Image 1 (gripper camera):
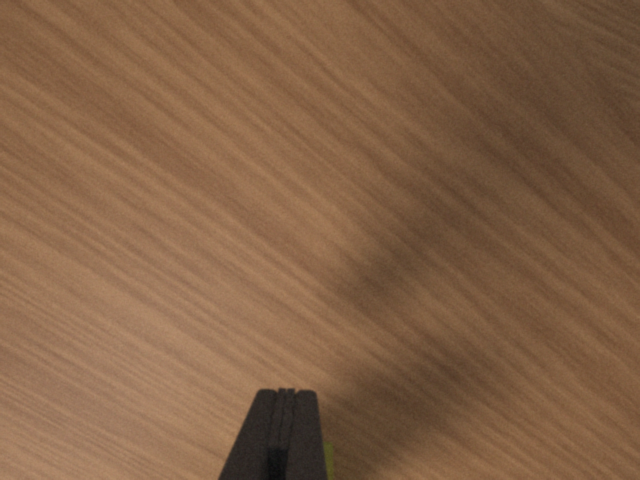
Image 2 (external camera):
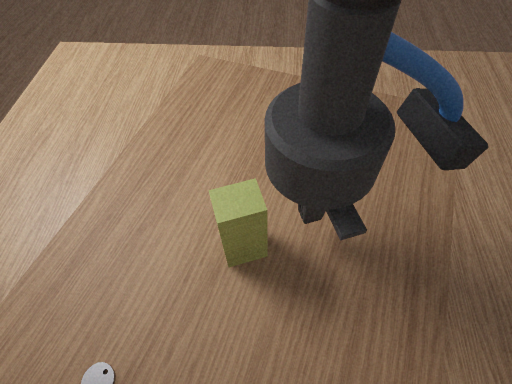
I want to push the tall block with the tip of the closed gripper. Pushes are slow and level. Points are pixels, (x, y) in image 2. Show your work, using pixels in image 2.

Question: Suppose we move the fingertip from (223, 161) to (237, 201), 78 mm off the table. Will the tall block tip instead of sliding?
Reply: Center of mass: (240, 226)
The push is 78 mm up, and the edge of the base is 15 mm past the center of mass.
Tipping takes table friction over about 0.2, and most tables have more.
Answer: Yes
